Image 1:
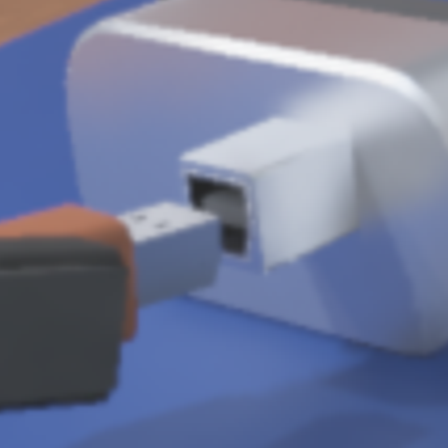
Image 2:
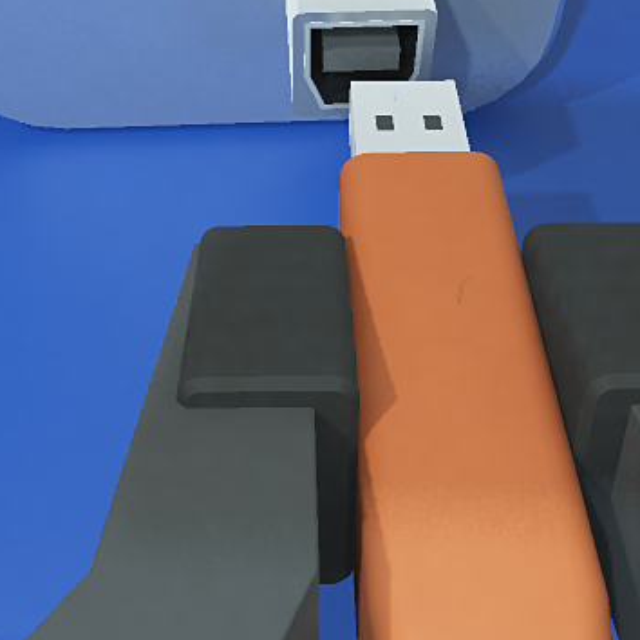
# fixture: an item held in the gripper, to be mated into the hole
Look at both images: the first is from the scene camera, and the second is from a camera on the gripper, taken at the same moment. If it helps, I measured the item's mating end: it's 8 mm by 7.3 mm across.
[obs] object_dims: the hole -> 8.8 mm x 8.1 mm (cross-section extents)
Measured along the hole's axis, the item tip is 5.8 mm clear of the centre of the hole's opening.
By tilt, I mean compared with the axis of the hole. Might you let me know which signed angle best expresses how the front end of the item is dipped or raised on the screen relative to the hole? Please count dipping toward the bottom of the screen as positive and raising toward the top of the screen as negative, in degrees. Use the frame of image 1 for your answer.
+5.9°
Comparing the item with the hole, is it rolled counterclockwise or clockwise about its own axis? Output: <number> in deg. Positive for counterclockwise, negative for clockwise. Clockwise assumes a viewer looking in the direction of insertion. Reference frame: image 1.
0.0
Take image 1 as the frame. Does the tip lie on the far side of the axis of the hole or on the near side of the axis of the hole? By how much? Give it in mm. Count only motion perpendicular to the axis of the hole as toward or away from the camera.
near side, 1.9 mm
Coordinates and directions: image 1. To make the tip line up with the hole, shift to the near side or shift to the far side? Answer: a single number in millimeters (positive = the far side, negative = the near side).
1.9
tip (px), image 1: (196, 244)
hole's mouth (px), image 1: (219, 215)
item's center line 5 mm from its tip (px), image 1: (158, 255)
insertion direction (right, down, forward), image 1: [0.65, -0.34, 0.68]
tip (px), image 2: (398, 117)
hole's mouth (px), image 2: (362, 66)
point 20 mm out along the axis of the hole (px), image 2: (387, 246)
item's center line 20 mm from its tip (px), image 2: (425, 299)
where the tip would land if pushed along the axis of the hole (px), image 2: (391, 72)
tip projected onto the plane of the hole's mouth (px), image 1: (237, 226)
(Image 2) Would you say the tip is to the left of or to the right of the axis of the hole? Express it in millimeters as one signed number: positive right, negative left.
2.3
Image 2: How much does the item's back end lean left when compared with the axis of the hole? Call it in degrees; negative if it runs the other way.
1.1
